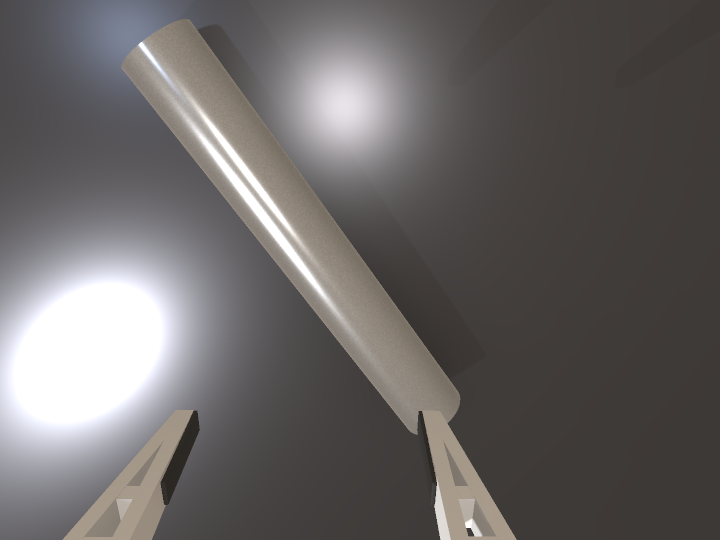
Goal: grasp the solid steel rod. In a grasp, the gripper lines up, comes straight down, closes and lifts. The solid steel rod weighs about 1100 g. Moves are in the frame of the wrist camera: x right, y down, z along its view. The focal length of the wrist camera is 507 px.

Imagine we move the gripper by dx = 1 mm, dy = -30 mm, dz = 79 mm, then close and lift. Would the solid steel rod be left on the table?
Yes.

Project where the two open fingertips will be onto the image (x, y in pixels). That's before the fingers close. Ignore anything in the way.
(263, 288) and (398, 289)

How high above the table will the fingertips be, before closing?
28 mm
